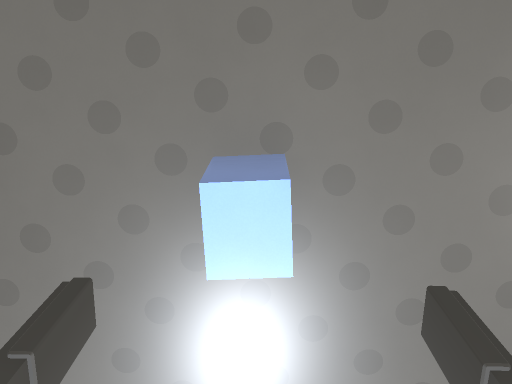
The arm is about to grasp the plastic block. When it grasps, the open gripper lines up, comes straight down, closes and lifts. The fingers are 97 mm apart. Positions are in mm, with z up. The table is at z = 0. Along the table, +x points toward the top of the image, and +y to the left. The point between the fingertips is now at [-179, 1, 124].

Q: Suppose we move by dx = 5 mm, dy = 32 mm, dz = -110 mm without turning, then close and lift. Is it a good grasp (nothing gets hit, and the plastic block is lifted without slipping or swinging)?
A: Yes

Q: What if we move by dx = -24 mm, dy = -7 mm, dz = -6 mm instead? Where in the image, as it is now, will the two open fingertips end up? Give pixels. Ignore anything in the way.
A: [128, 361] and [431, 369]
